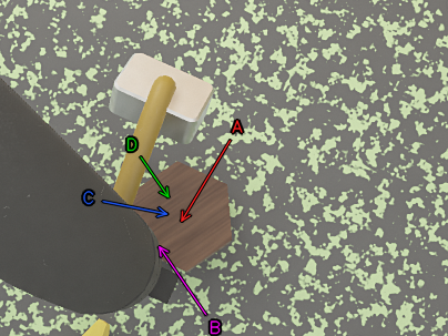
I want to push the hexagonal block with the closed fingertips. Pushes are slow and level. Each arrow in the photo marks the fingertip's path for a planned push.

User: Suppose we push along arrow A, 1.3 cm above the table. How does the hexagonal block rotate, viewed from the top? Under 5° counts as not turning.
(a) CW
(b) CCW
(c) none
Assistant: c
